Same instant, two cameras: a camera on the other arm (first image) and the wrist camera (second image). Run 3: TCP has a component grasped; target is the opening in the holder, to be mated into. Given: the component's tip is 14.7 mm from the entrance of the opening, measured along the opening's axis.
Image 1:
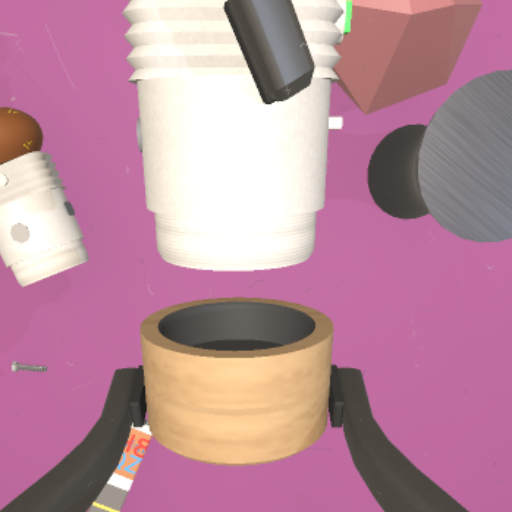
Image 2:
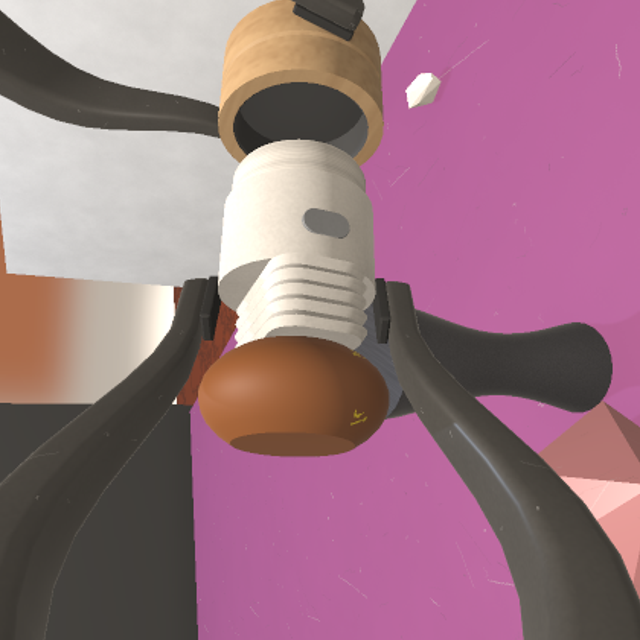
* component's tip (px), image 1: x=236, y=254
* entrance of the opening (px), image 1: x=236, y=323
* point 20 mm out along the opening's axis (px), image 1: x=235, y=226
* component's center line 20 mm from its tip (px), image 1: x=234, y=146
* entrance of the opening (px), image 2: x=300, y=133
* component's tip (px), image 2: x=299, y=181
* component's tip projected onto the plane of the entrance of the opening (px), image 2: x=300, y=133
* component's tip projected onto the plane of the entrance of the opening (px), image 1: x=236, y=323
